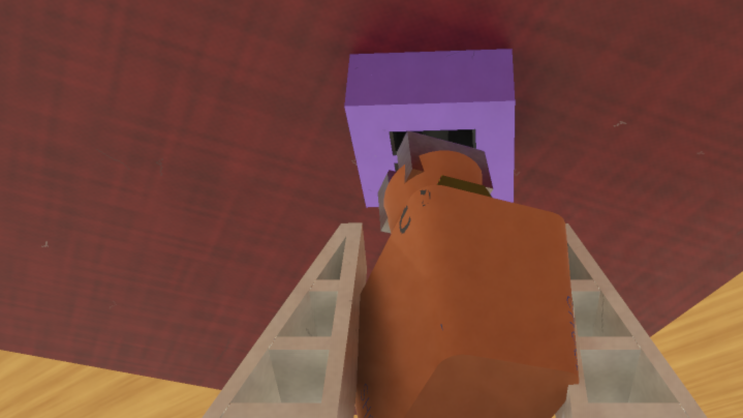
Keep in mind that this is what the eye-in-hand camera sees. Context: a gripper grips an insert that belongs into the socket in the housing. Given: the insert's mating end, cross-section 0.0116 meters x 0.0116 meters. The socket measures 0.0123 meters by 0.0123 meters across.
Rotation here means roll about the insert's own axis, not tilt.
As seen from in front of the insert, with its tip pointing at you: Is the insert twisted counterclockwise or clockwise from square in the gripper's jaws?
counterclockwise

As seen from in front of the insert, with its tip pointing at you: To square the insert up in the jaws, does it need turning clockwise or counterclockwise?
clockwise

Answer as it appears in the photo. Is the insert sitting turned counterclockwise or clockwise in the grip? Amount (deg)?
clockwise, 24°

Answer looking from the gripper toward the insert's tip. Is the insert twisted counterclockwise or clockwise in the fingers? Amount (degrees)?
clockwise, 24°
